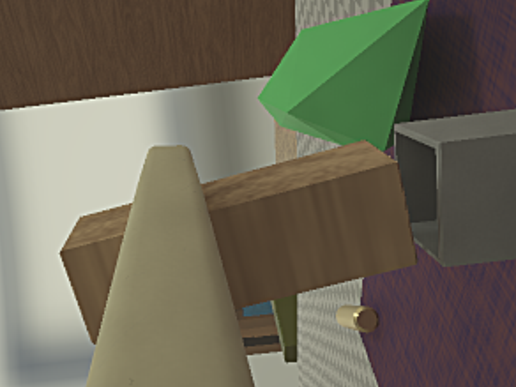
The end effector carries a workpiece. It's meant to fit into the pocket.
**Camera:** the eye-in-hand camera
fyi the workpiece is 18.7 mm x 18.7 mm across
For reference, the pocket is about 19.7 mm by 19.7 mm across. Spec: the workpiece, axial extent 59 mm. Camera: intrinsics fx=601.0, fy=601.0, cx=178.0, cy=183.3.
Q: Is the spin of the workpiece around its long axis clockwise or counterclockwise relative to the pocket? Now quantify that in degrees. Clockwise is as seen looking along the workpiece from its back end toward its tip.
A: clockwise, 1°
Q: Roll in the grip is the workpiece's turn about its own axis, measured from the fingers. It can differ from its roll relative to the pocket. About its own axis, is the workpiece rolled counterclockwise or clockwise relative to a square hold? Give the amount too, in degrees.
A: counterclockwise, 17°
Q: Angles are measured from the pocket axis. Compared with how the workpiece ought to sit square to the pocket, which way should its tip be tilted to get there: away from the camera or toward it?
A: Away from the camera
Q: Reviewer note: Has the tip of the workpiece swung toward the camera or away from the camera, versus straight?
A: The tip has swung 4° toward the camera.
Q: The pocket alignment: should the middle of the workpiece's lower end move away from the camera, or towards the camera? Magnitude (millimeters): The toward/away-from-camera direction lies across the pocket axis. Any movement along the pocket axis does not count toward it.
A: away, 3.0 mm
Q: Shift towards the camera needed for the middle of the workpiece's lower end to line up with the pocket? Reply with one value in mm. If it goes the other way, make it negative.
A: -3.0
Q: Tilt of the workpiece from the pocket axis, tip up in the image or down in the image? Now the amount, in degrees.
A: up, 8°
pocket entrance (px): (415, 190)
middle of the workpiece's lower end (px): (391, 197)
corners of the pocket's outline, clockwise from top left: (395, 131), (435, 148), (438, 258), (399, 224)
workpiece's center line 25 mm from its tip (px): (258, 232)
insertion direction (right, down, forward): [0.99, -0.12, -0.03]
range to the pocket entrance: 12.1 cm
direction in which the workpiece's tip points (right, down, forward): [0.96, -0.26, -0.09]
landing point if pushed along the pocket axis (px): (421, 194)
